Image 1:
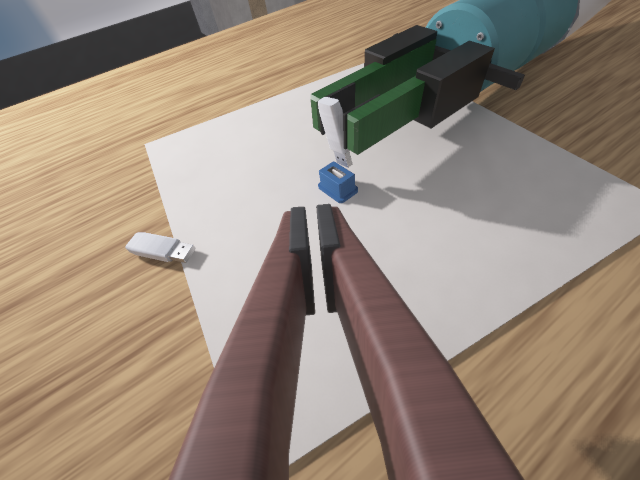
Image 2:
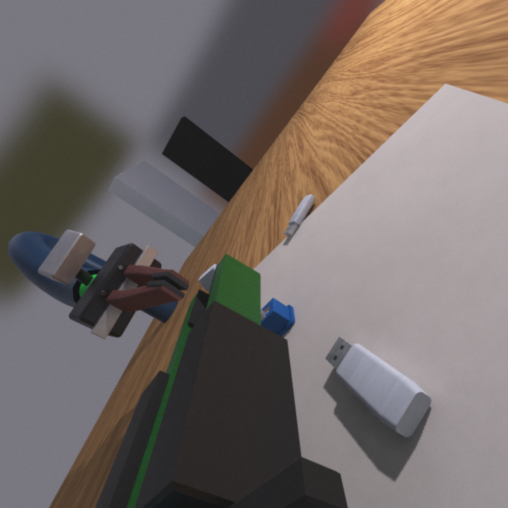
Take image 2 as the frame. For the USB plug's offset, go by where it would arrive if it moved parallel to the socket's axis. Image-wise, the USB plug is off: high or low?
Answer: Low
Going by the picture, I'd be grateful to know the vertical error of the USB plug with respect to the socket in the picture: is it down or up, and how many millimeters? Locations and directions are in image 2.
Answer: Down, 5 mm
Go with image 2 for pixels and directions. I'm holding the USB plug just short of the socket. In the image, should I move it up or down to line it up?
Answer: up
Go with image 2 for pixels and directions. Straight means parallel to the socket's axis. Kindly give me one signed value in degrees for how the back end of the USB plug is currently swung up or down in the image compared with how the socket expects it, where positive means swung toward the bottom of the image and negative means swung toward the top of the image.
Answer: -10°
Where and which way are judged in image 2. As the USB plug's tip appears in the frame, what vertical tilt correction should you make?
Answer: Tip tilted up
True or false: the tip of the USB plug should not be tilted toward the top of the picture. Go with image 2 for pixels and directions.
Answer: False
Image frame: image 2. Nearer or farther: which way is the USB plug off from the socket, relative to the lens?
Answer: Nearer
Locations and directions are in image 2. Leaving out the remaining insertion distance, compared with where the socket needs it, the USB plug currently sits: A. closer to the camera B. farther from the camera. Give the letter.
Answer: A
